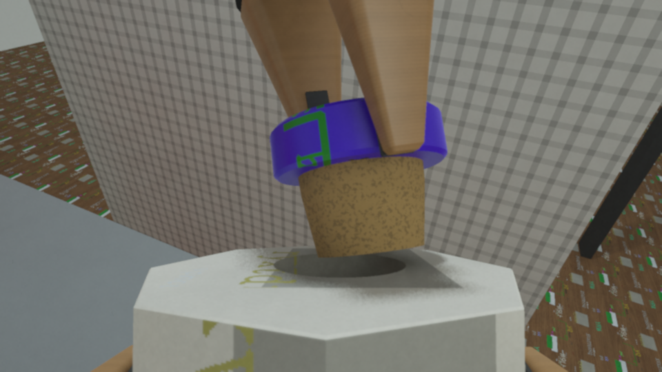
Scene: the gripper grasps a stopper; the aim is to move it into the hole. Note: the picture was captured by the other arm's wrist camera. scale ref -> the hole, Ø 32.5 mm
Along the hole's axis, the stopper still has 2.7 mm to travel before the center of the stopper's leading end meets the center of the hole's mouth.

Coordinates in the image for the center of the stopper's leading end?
(370, 250)
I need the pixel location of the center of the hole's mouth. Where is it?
(339, 263)
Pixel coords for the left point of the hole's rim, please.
(275, 262)
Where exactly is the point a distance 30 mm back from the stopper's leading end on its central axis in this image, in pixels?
(355, 137)
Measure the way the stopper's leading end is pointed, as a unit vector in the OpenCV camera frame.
[0.12, 0.98, -0.14]
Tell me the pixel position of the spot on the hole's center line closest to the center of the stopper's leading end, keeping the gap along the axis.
(339, 252)
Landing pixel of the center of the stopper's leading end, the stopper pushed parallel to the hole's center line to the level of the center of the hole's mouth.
(370, 261)
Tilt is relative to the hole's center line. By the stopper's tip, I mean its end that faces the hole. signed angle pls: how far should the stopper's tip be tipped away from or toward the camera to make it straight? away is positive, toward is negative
+6°
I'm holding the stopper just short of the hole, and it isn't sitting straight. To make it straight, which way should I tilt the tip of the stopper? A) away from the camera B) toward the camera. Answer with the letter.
A
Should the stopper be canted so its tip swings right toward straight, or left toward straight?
Left
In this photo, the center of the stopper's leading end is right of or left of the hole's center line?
Right
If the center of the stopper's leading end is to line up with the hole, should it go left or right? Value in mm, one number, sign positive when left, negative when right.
8
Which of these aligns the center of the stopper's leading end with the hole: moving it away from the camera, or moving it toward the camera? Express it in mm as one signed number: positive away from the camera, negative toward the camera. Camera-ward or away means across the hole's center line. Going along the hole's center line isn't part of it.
-3
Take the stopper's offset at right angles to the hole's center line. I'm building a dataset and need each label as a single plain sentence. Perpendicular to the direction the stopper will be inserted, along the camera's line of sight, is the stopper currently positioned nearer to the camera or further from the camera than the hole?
It is positioned further from the camera.
